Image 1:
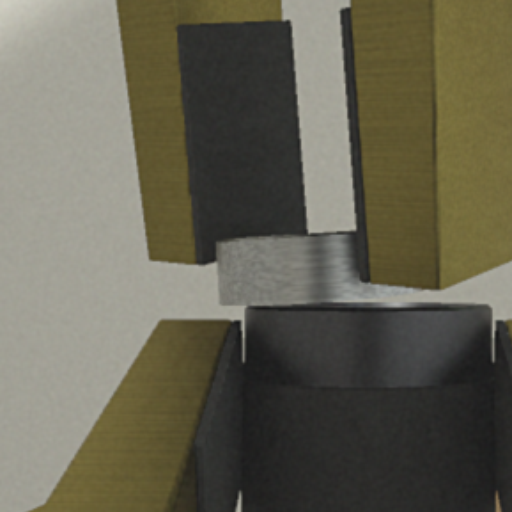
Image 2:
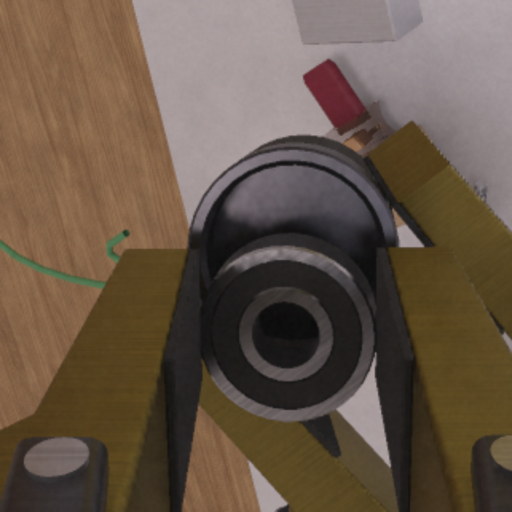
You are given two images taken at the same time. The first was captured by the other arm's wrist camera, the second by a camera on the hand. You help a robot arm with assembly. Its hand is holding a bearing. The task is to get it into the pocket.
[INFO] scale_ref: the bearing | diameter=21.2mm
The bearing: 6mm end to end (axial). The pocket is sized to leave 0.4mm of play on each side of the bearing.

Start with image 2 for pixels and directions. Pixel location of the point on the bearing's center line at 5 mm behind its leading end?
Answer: x=287, y=331
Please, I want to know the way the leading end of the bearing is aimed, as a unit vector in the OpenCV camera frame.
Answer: [0.12, -0.08, 0.99]
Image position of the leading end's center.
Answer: x=291, y=317
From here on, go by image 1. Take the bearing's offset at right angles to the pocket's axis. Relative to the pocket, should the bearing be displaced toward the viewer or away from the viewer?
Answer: Away from the viewer
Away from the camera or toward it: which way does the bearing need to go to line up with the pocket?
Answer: away
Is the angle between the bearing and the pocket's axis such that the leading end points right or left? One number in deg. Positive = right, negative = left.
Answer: +4
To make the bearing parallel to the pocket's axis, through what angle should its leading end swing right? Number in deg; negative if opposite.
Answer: -4
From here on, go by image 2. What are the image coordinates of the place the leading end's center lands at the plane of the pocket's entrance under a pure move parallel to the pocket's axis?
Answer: x=291, y=315
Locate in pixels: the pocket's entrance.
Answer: x=292, y=254
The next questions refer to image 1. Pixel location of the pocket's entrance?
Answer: x=368, y=304
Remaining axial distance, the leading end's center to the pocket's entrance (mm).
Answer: 0.9 mm
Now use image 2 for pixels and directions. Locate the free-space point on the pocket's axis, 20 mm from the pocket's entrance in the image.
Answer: x=277, y=290
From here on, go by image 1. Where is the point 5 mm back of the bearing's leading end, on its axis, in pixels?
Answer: x=319, y=247
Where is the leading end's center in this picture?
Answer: x=322, y=296
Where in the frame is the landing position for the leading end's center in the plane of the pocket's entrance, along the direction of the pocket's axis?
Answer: x=322, y=305
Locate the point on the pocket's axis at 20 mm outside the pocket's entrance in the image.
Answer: x=368, y=122
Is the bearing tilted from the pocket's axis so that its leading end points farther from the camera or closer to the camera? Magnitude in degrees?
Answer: farther, 2°
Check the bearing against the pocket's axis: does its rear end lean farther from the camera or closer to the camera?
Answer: closer
